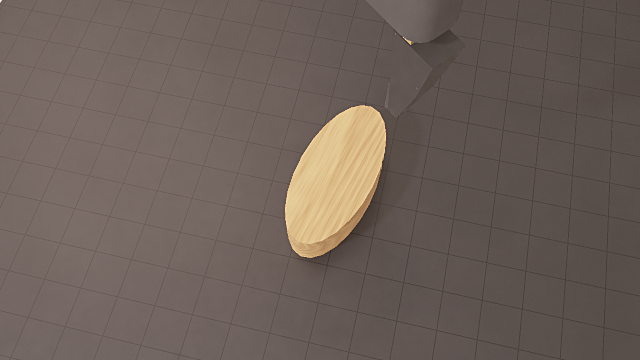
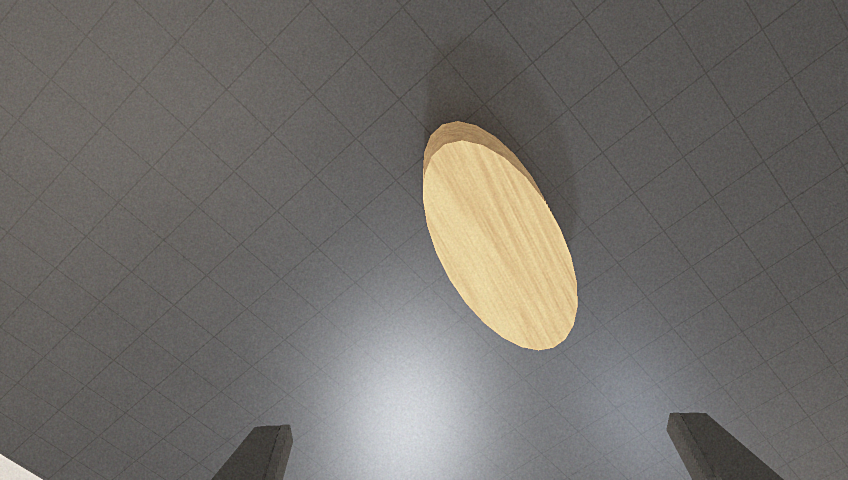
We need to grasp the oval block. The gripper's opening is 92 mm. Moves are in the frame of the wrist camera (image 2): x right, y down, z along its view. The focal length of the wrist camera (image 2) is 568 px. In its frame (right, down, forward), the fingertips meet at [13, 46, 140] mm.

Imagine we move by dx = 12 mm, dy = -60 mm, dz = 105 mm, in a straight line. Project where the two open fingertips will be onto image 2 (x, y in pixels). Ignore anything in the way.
[377, 210] and [591, 202]

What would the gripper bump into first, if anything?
Nothing
